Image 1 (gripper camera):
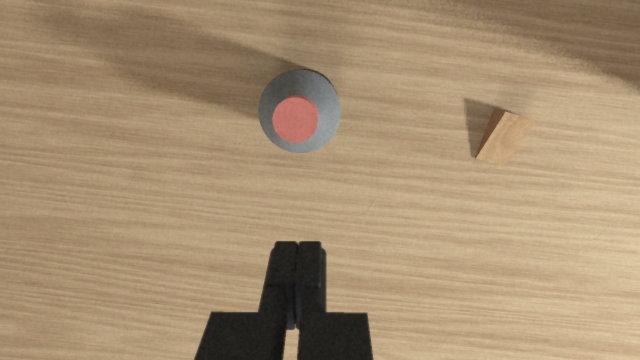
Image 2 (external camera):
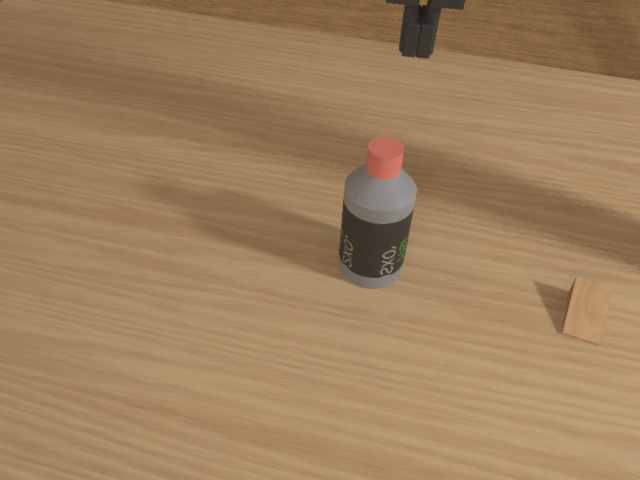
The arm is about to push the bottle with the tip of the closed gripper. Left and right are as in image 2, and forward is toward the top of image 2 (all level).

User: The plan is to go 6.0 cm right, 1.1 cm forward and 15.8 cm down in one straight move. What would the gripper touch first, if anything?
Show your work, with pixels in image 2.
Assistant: Path of the gripper's tip: [415, 47] to [461, 223]
Height above the table: 24.0 cm to 8.2 cm
Nothing is in the way.
Answer: Nothing
